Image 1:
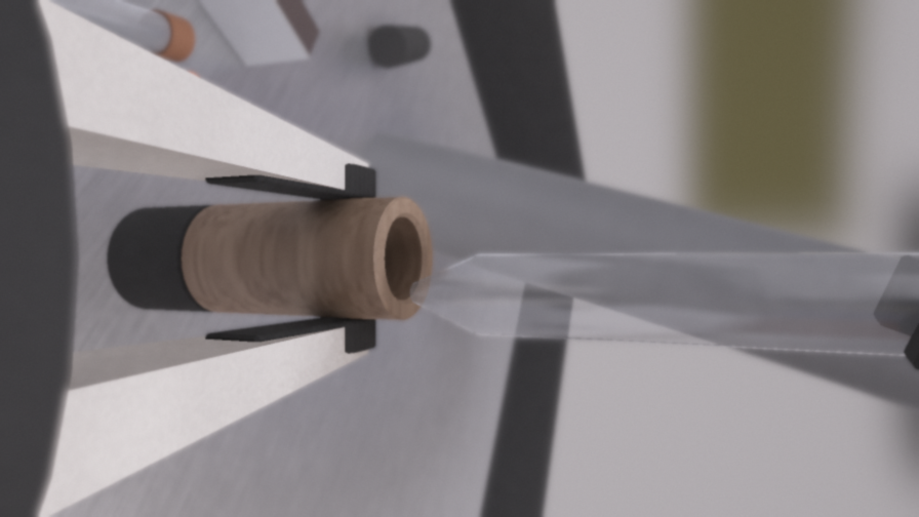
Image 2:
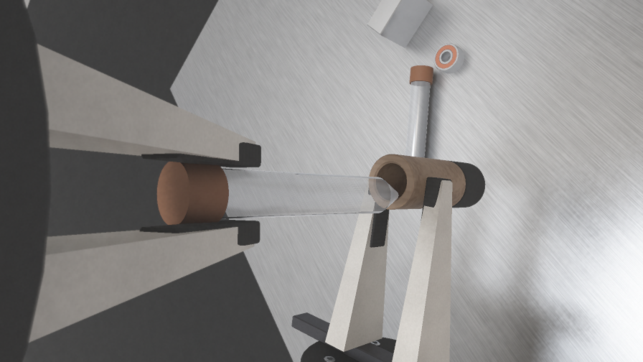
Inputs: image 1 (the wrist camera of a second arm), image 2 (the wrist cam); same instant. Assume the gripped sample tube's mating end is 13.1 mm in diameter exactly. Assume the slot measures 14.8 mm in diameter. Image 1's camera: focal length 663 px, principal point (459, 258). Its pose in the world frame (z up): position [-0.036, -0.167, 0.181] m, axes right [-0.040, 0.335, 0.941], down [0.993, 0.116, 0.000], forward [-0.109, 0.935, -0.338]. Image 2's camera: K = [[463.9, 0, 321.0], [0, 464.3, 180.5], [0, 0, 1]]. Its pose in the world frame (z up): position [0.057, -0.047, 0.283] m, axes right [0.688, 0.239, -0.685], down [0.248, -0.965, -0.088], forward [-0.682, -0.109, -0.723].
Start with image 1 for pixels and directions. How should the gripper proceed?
Move the gripped sample tube 6 mm toward the top of the picture and 4 mm away from the viewer. Then push it straight in.
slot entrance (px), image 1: (407, 258)
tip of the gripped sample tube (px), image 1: (414, 292)
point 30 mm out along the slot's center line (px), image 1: (574, 258)
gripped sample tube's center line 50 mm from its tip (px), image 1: (736, 300)
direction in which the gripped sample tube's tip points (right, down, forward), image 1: [-0.92, 0.00, 0.39]
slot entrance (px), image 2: (389, 181)
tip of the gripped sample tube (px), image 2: (394, 195)
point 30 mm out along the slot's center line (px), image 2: (339, 179)
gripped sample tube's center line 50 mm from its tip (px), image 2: (298, 194)
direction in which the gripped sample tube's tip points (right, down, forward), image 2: [0.69, 0.03, 0.72]
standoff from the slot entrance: 4 mm
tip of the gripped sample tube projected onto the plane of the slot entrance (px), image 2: (400, 195)
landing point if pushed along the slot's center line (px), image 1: (394, 292)
